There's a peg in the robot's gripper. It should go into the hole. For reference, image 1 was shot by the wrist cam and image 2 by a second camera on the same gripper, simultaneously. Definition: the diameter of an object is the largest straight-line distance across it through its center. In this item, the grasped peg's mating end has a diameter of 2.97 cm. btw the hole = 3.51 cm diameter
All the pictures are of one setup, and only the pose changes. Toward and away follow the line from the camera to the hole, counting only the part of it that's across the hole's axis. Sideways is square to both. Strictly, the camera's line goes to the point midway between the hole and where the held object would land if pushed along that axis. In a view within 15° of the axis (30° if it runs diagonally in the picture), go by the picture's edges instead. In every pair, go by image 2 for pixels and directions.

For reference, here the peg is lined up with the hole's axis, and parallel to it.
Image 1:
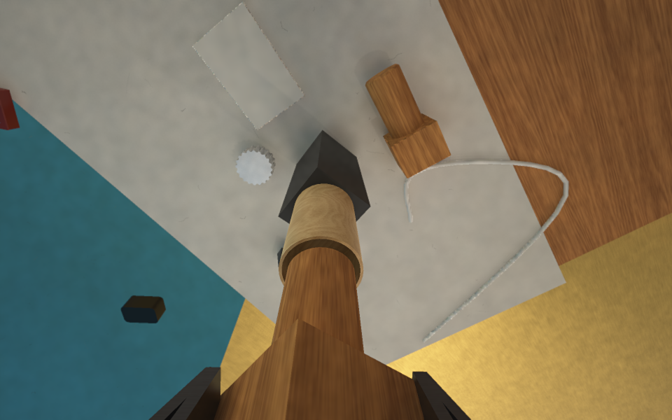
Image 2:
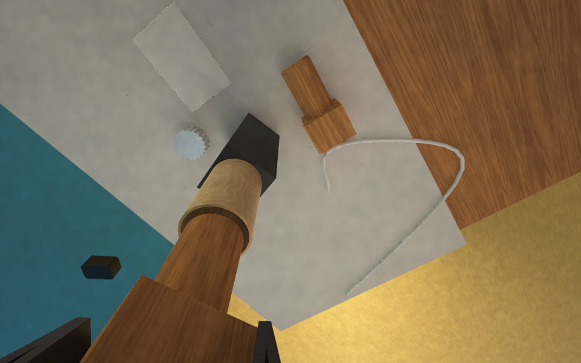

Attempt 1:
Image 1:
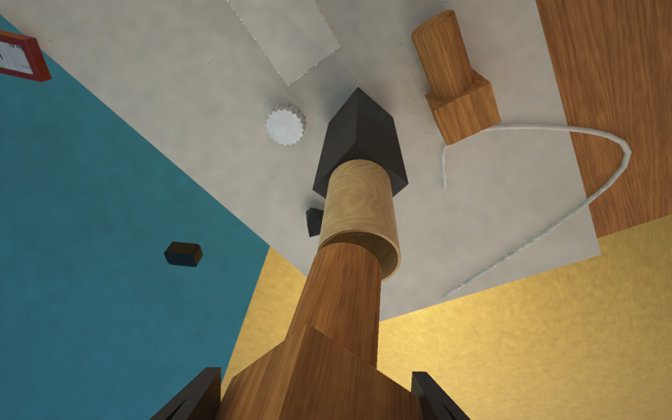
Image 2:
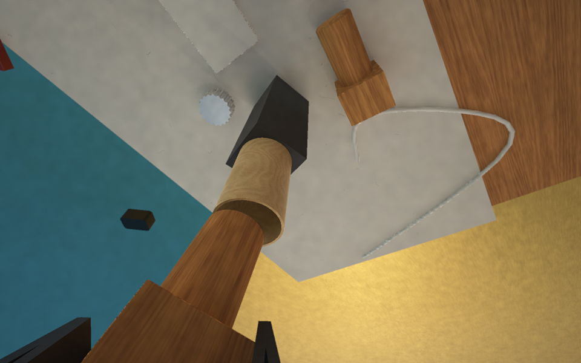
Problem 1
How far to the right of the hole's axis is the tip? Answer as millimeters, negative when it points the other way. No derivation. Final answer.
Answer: -4.8
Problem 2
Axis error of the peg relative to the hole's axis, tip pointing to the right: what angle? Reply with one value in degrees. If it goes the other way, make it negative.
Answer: 8
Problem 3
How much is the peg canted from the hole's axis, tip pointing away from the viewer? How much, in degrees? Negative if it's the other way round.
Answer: 5
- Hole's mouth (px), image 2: (247, 224)
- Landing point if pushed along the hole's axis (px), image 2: (238, 223)

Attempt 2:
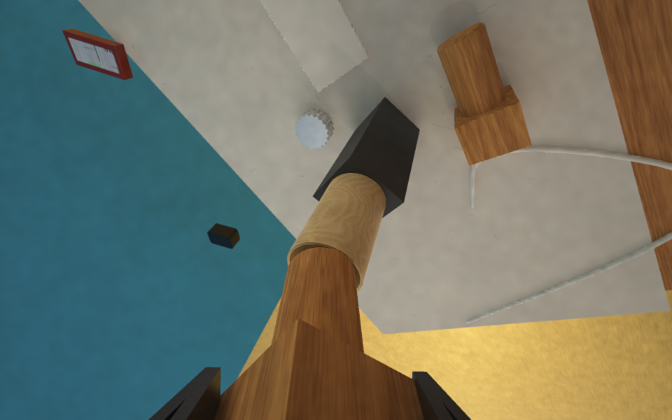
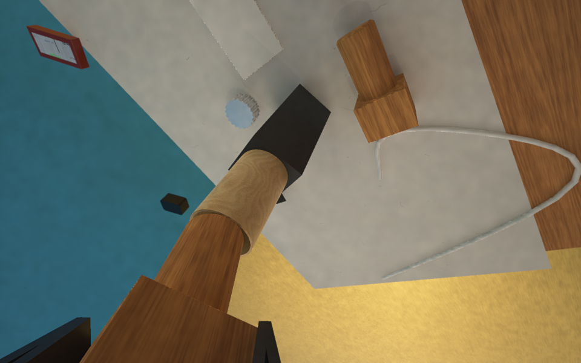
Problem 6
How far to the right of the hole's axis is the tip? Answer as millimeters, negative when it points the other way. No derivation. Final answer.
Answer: -2.2
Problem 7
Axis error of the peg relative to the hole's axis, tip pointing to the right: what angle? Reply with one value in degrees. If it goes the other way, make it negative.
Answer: -9
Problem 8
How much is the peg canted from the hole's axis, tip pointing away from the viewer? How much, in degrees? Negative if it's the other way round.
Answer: 20
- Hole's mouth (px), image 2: (220, 234)
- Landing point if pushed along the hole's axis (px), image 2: (220, 228)

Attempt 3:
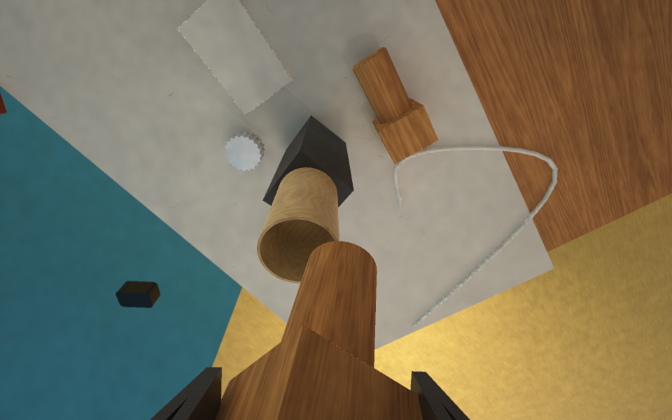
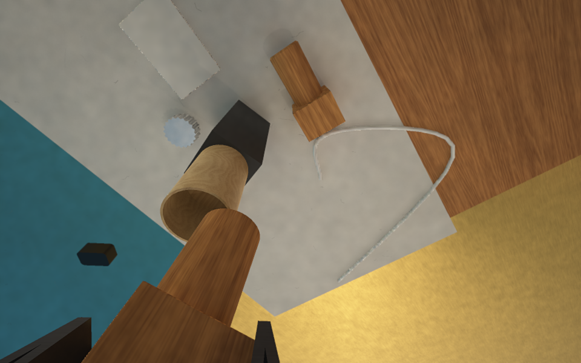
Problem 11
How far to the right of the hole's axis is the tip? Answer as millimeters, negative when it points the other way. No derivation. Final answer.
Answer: 18.3
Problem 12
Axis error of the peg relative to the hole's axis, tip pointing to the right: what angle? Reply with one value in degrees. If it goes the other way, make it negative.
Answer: 7
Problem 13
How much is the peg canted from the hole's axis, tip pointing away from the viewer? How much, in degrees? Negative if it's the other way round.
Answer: -7
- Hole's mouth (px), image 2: (197, 218)
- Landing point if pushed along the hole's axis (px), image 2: (234, 219)

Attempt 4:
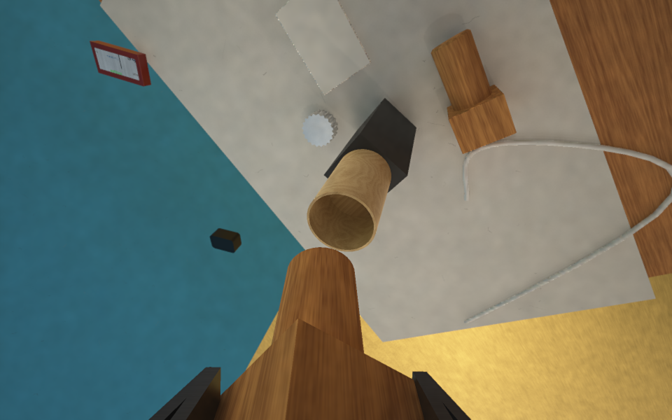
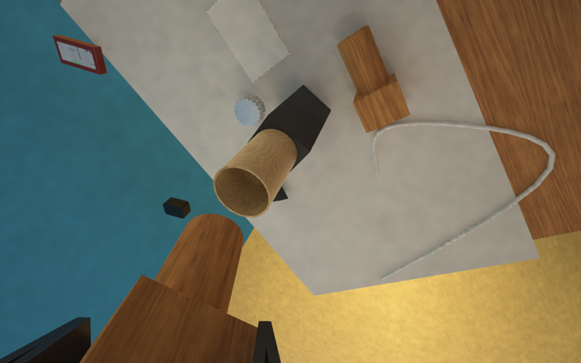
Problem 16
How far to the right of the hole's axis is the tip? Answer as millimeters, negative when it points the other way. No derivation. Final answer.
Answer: 2.9
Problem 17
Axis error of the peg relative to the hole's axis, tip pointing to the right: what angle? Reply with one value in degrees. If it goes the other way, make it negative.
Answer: -10
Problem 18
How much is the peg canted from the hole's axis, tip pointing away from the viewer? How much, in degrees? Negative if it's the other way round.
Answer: 15
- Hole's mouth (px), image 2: (241, 193)
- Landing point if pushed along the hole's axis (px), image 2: (242, 200)

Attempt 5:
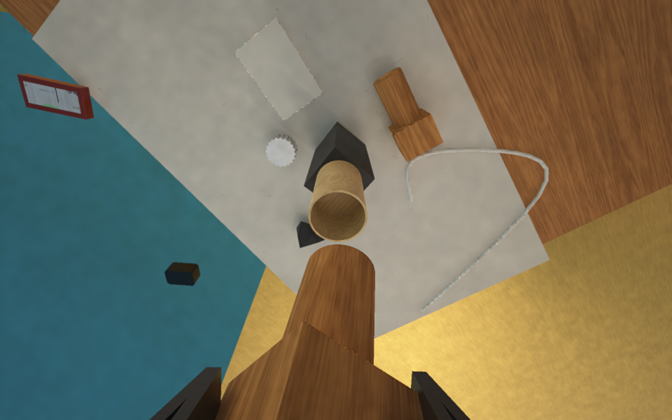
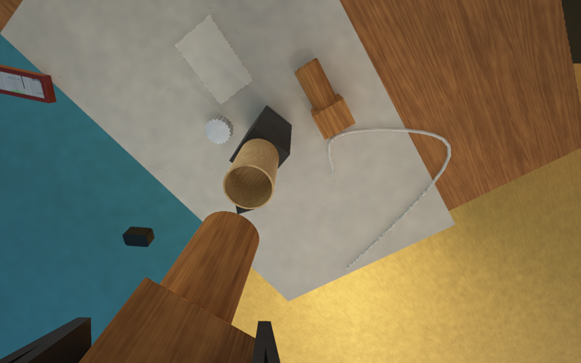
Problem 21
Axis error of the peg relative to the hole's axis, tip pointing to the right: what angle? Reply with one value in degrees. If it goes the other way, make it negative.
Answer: 5
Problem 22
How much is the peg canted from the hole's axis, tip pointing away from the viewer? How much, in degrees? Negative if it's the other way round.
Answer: -4
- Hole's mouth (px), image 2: (248, 187)
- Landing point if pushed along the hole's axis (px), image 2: (250, 179)
